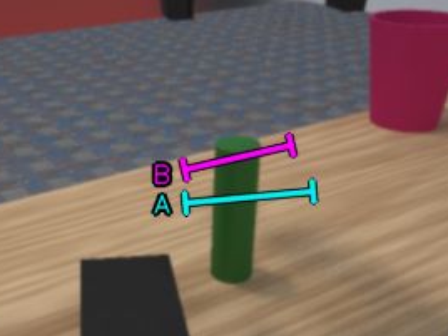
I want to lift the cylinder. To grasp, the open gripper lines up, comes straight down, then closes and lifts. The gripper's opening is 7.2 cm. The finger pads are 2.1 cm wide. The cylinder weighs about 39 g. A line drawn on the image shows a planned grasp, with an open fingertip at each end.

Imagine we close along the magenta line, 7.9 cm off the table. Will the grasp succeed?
Yes
